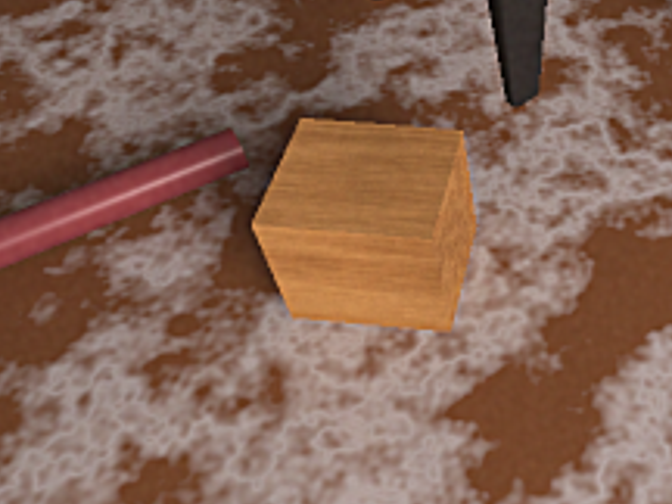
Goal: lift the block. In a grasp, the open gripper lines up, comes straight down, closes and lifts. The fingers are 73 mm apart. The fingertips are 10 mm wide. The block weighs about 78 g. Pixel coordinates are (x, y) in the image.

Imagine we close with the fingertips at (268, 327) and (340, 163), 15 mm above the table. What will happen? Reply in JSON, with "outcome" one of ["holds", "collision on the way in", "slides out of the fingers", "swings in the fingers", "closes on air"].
{"outcome": "holds"}
